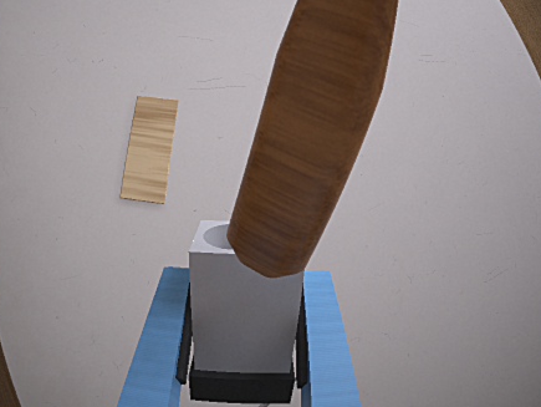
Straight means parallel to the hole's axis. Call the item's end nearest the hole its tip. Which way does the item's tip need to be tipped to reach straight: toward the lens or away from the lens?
Toward the lens, by 15.4°.
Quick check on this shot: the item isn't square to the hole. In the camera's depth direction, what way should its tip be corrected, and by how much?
Toward the camera, 15.4°
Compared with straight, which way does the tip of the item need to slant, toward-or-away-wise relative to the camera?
Toward the camera
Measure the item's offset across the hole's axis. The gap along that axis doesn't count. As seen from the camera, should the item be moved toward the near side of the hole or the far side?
far
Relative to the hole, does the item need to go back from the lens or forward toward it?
Back from the lens, 15.3 mm.
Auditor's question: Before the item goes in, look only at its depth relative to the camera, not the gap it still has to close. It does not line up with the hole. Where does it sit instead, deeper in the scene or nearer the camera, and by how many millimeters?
Nearer the camera, 15.3 mm
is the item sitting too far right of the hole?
yes
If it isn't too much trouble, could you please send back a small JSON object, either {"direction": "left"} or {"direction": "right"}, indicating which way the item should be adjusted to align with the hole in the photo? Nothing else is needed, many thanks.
{"direction": "left"}
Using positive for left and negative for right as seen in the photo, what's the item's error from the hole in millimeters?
-2.8 mm
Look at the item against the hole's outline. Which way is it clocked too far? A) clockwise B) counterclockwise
A
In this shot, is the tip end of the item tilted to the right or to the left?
It's tilted to the left.
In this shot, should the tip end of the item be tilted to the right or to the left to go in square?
It should be tilted to the right.
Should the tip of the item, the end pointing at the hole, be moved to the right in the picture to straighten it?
Yes
